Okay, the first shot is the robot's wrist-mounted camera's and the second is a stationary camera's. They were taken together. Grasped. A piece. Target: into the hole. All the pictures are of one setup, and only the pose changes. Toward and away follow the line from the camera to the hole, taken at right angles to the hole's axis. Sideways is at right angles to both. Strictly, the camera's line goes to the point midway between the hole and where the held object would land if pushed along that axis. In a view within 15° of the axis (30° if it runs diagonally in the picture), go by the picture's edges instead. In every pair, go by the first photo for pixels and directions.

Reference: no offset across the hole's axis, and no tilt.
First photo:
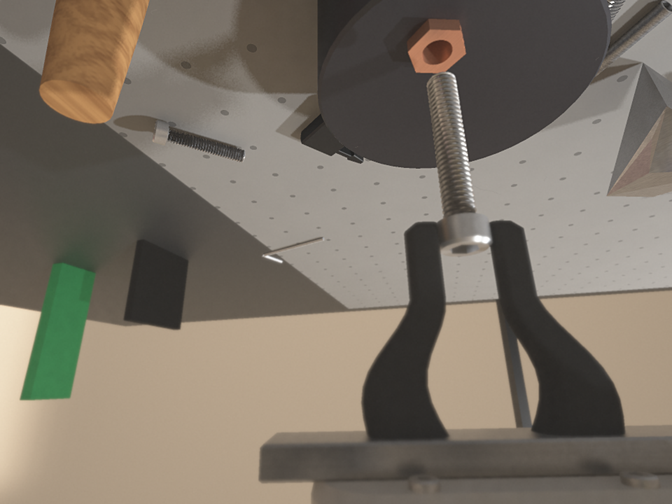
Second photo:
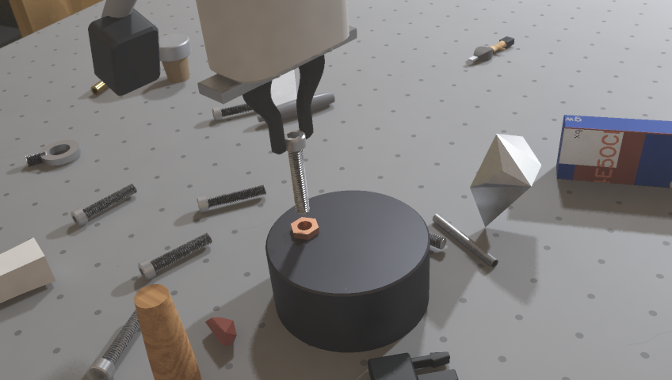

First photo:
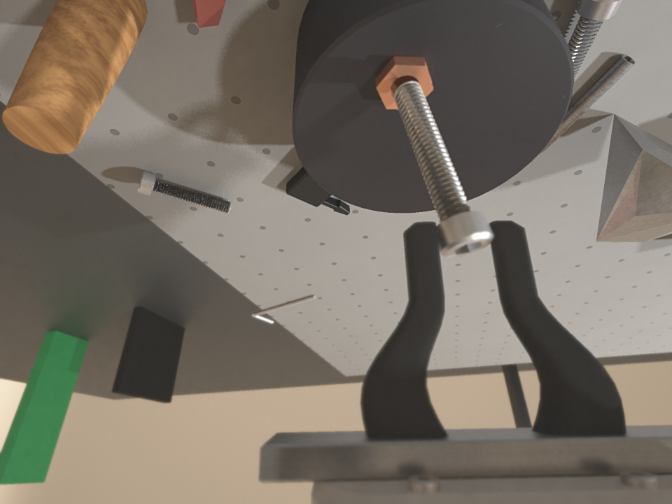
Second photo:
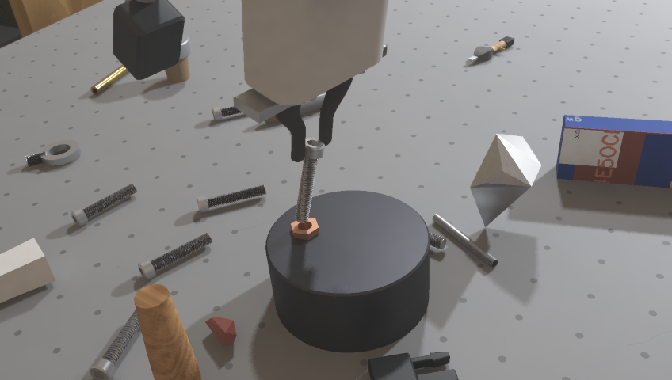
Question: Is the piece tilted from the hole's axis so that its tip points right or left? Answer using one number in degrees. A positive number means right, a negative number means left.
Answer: -9

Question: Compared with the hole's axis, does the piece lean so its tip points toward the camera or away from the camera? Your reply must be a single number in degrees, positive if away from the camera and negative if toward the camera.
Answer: -10

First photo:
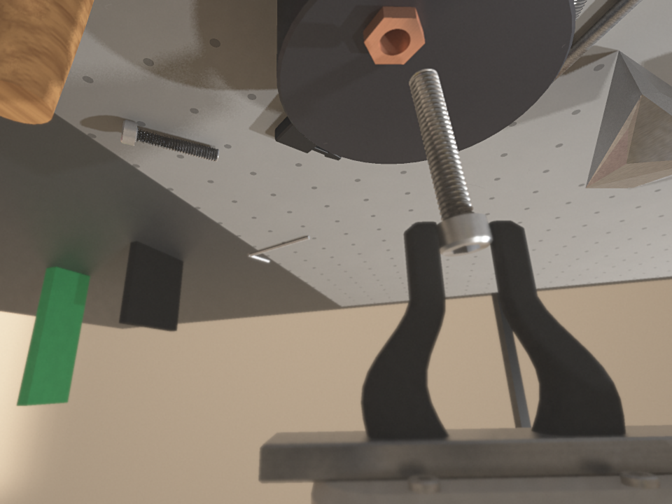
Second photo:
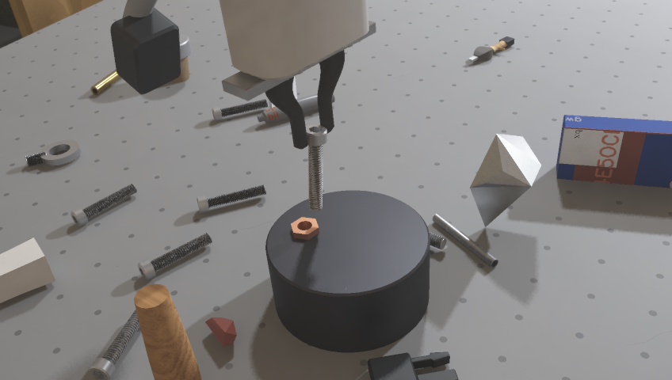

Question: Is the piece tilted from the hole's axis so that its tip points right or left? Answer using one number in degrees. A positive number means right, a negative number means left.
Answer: -5

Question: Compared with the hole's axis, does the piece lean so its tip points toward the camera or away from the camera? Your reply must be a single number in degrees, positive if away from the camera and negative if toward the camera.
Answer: -3

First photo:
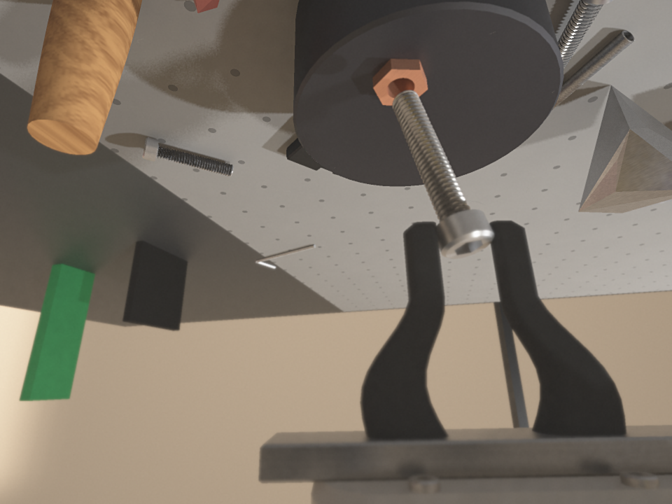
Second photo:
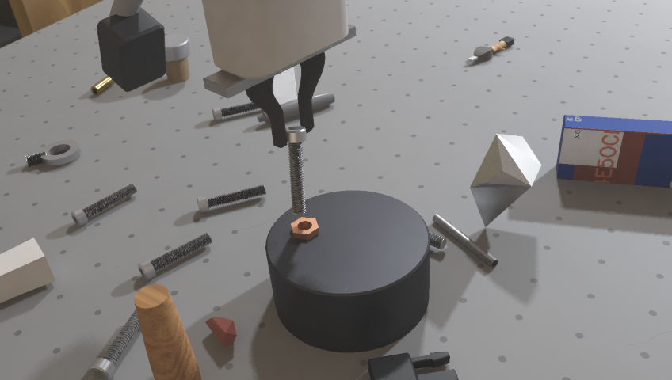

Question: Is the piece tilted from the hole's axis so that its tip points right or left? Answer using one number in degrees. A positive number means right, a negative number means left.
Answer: -13

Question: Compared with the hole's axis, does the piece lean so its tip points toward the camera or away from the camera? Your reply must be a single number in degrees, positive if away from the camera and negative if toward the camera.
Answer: 5

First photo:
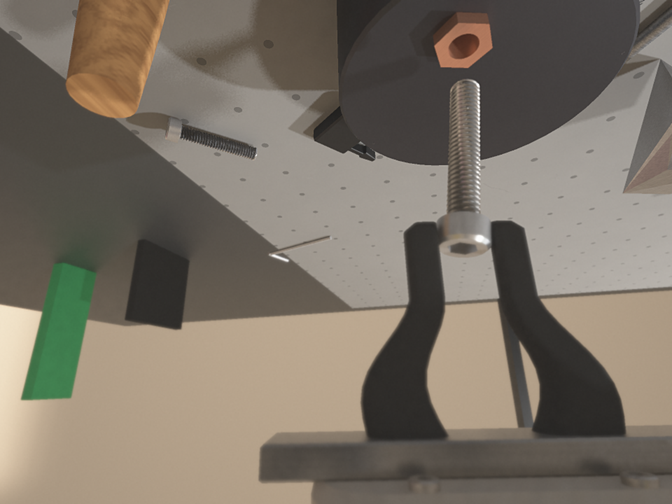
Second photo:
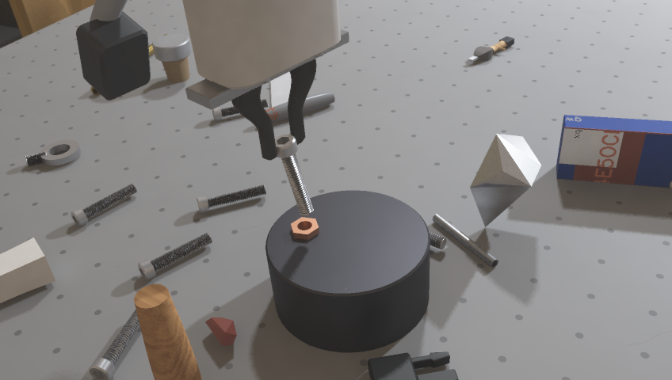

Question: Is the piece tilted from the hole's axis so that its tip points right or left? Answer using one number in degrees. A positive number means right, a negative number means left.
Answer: 7

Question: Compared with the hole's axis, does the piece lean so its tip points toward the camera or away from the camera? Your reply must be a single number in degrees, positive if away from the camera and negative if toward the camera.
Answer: 7

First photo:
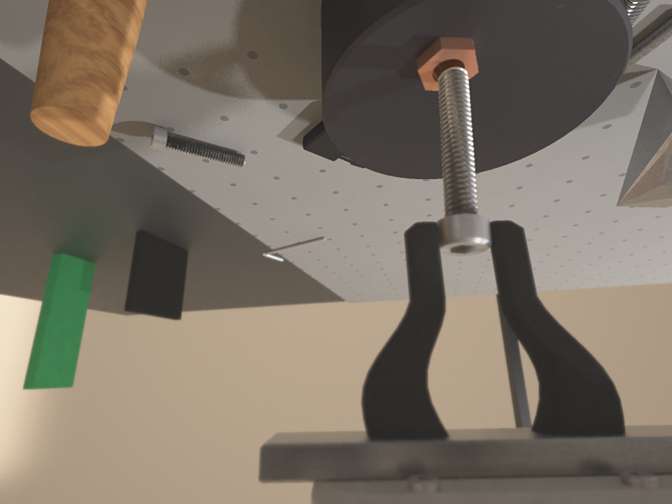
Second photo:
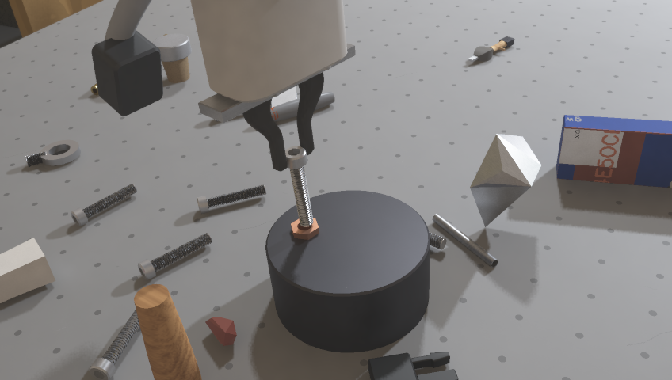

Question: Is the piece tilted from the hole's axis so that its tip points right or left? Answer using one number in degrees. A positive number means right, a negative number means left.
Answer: 3
